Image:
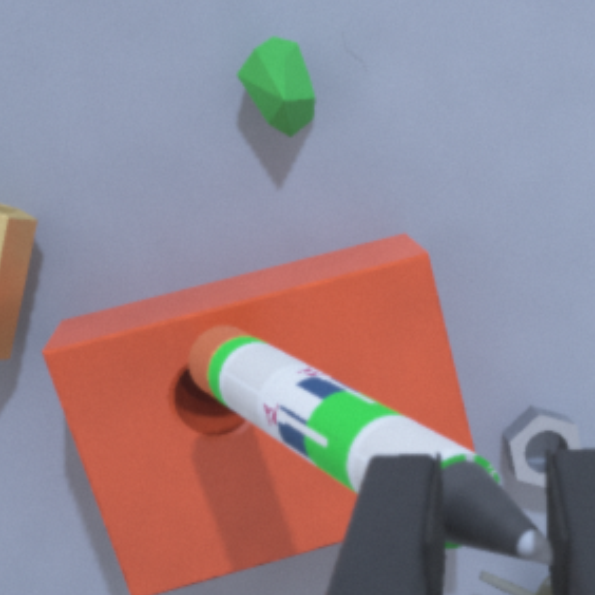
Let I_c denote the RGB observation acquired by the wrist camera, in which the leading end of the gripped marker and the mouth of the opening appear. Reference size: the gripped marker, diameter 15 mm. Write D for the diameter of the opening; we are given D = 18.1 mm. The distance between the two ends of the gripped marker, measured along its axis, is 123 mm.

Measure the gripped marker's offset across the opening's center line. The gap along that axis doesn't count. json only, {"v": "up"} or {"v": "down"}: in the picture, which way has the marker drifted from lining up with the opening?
{"v": "up"}
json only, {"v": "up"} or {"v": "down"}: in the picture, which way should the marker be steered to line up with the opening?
{"v": "down"}
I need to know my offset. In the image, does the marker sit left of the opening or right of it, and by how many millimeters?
Right of it, 2.7 mm
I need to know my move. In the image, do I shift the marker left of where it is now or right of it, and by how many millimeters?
Left of it, 2.7 mm
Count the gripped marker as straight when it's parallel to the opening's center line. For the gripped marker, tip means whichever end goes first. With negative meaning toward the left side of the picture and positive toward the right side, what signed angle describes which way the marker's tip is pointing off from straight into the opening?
-20.4°
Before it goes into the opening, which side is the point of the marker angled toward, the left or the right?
It's angled toward the left.
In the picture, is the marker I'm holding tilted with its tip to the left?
Yes
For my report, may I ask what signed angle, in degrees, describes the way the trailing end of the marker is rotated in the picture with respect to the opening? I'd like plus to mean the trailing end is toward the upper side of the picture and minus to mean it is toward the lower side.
-1.9°
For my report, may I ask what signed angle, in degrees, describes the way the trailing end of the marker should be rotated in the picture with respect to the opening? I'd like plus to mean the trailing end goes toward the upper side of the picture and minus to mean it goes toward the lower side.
+1.9°
